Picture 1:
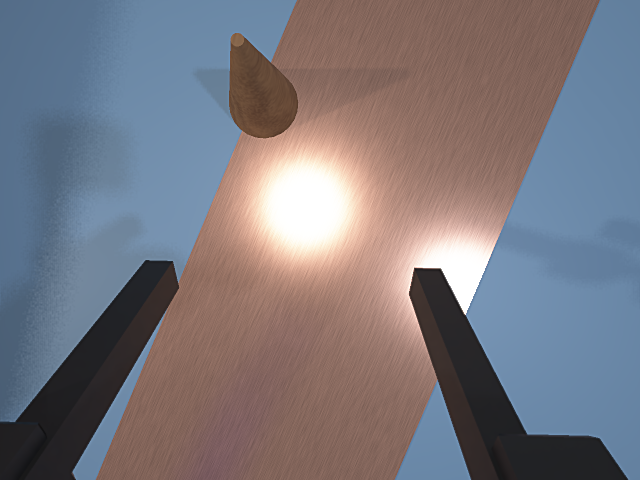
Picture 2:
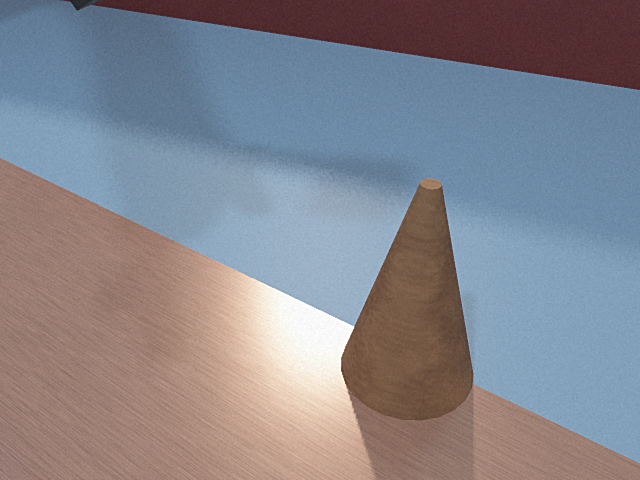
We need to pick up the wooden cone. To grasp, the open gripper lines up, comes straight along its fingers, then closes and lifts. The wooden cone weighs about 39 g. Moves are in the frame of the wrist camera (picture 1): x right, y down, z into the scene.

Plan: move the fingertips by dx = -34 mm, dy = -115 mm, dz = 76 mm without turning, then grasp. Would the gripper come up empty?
No.

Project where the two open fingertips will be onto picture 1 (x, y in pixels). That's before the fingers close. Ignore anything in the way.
(172, 69) and (319, 73)

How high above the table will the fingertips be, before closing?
49 mm
